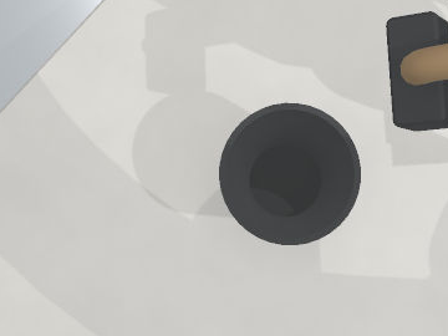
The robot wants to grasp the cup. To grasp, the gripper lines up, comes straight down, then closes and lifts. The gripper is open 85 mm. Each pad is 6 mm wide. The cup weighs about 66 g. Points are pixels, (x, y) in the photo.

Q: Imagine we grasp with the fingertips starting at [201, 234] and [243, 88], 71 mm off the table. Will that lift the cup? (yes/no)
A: no
